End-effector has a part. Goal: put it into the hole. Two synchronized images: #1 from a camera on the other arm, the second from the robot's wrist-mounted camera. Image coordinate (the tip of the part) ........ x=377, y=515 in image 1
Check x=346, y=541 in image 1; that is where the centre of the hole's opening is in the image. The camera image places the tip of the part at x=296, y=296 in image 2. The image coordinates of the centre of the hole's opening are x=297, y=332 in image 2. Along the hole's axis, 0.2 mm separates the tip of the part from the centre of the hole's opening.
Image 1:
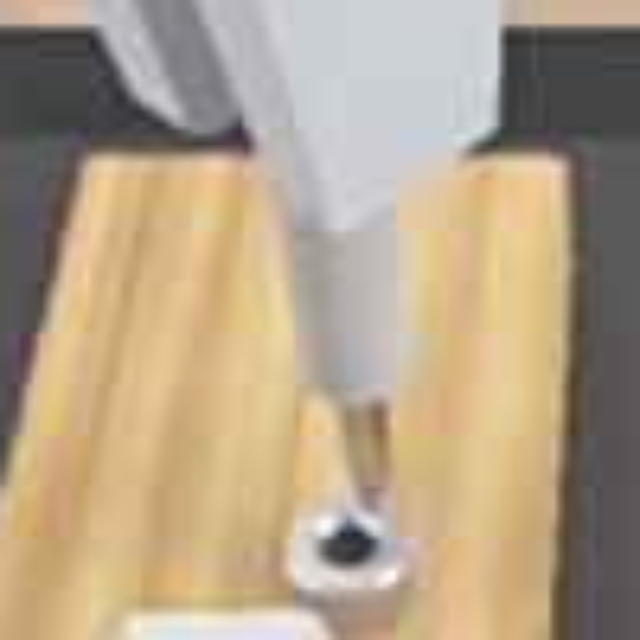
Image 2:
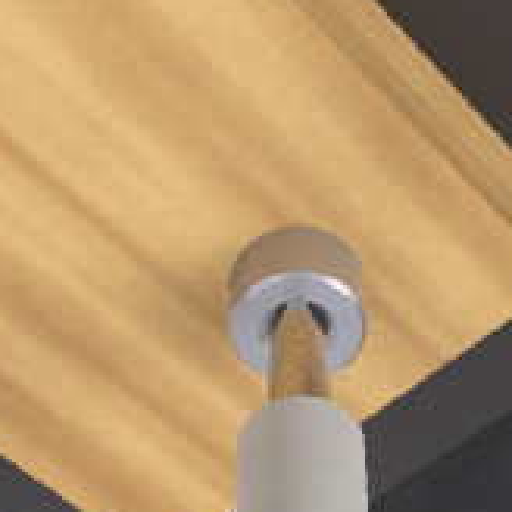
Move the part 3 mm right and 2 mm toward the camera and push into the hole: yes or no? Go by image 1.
No. That move goes the wrong way. Move the part 3 mm left and 2 mm toward the camera. Then slide it straight in.
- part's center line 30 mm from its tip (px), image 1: x=343, y=269
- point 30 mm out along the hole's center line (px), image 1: x=298, y=303
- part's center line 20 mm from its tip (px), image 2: x=300, y=453
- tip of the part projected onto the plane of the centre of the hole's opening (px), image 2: x=296, y=295
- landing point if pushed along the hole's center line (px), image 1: x=377, y=516
